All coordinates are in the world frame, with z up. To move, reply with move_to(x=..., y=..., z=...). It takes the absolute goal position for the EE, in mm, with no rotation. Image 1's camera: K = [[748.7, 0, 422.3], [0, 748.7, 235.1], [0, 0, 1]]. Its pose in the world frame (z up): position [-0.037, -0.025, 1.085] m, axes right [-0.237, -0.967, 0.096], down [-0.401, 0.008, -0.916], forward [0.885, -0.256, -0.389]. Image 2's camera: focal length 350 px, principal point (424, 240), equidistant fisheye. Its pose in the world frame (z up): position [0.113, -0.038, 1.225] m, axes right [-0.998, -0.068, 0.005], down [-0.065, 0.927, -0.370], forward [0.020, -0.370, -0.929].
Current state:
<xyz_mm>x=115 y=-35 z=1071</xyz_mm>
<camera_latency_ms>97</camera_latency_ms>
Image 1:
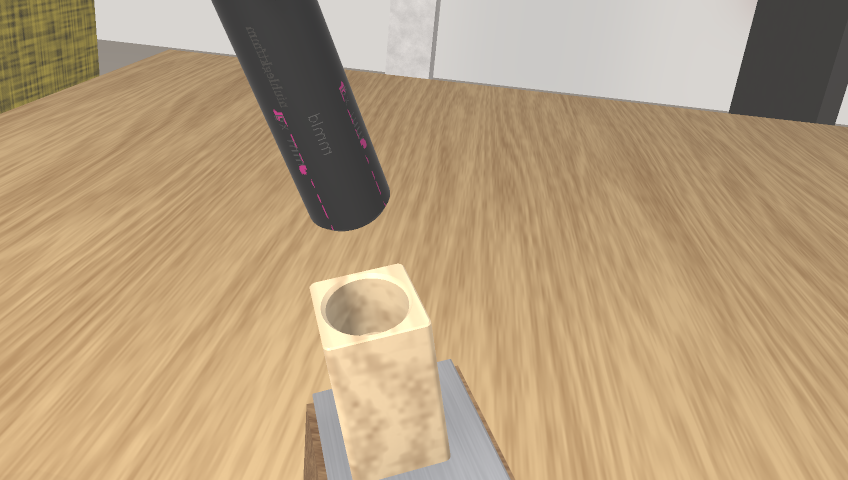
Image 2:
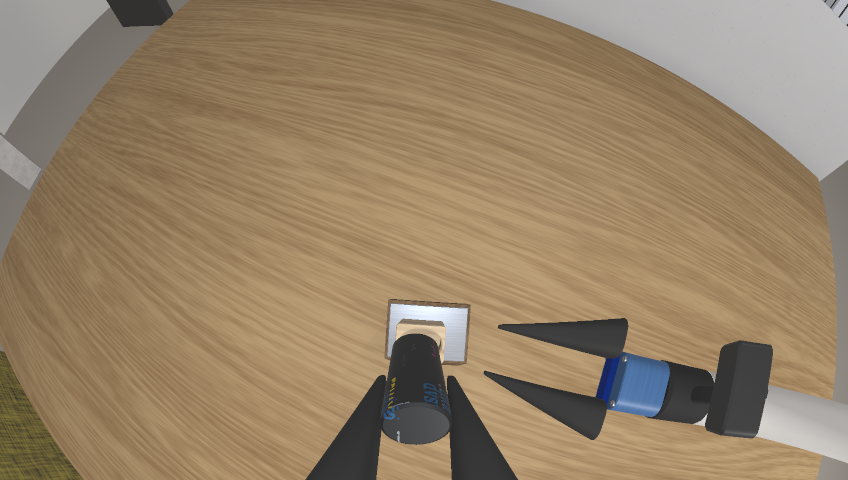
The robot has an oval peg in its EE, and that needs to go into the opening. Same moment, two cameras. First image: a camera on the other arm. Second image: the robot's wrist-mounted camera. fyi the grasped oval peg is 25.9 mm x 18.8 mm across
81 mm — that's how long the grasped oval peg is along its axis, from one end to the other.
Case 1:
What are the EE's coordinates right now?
x=115 y=-35 z=1071

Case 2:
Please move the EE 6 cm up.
move_to(x=115, y=-35, z=1131)
